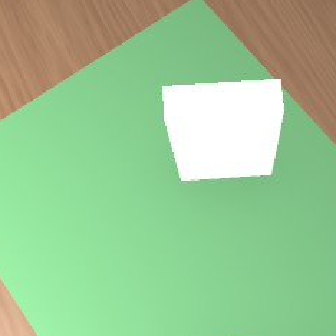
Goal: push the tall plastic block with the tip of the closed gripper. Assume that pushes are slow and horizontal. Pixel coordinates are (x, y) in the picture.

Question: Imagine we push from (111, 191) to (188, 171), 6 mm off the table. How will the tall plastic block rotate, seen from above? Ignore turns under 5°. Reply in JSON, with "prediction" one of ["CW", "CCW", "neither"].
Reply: {"prediction": "neither"}

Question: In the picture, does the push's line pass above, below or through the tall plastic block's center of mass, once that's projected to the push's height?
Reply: Through it

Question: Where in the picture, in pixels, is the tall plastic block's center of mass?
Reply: (224, 136)

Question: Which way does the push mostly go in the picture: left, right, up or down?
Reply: right
